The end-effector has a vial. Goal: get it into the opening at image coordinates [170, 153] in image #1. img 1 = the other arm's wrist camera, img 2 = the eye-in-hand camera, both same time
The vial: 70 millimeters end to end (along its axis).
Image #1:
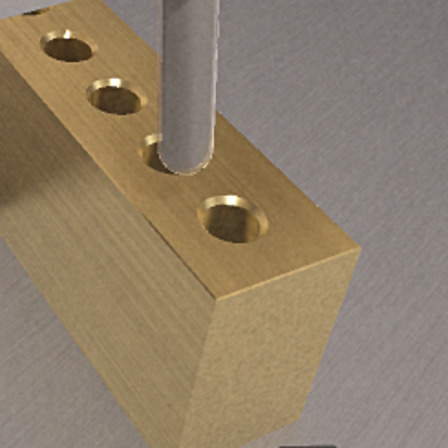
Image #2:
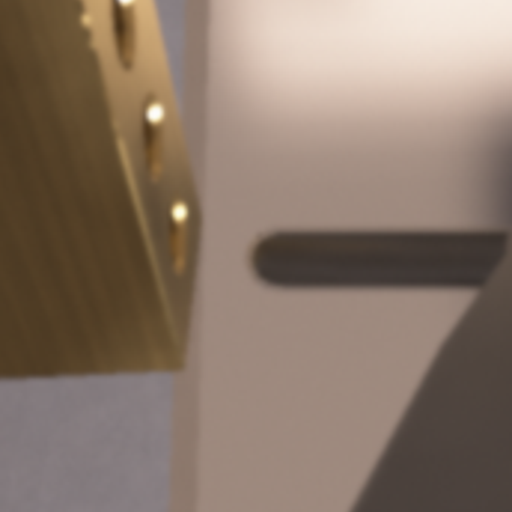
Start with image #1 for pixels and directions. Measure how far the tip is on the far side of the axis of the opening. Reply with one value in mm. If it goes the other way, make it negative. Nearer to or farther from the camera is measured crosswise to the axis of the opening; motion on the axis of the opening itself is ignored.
-16

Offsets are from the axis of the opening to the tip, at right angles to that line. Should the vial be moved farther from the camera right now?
Yes

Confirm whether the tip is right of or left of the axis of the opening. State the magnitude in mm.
Right, 3 mm
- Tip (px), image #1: (185, 168)
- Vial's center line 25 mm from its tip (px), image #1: (187, 30)
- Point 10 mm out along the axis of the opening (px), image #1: (179, 107)
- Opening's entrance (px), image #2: (153, 136)
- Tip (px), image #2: (247, 259)
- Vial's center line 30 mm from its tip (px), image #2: (476, 259)
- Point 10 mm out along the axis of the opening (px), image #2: (235, 134)
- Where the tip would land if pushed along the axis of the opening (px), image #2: (166, 262)
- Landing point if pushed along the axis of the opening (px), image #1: (174, 217)

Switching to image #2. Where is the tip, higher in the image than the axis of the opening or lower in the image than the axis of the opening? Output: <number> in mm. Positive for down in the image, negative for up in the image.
16

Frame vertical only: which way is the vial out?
Toward the bottom
